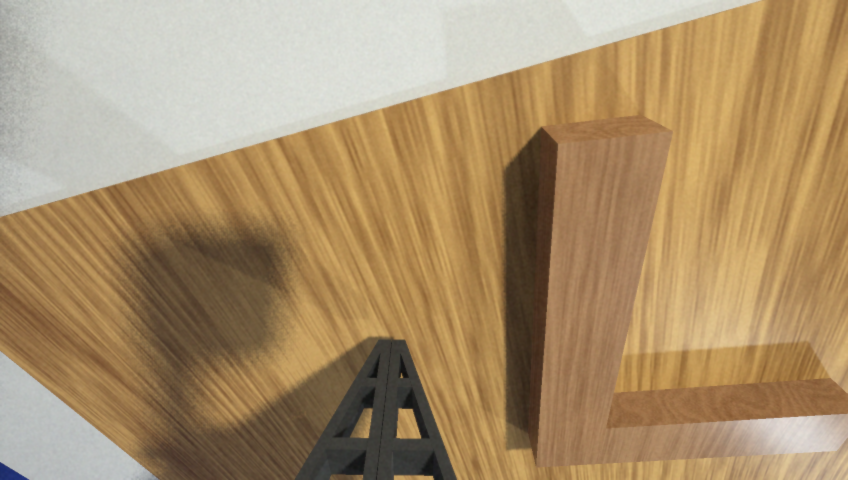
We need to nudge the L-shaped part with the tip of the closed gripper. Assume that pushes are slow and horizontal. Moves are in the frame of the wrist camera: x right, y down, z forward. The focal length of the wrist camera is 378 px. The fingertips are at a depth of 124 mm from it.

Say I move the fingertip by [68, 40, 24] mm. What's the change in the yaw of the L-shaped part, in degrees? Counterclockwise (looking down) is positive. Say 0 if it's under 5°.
13

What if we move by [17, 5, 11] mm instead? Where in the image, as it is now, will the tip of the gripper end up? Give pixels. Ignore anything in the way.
[441, 353]

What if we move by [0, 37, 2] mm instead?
[392, 460]
